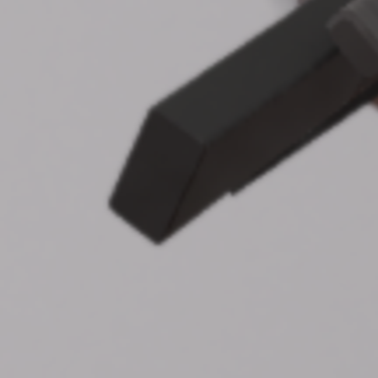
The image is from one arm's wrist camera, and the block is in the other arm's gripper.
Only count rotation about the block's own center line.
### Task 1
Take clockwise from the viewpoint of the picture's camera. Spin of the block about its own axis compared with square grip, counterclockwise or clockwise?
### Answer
Counterclockwise

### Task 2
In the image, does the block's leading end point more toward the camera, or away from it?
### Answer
Toward

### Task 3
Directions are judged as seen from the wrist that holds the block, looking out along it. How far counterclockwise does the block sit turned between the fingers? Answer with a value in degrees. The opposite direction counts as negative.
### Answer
-21.6

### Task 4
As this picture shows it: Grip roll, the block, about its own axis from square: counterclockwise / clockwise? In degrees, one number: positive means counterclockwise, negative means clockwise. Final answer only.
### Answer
+21.6

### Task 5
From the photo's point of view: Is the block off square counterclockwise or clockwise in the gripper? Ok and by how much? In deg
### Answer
21.6° counterclockwise
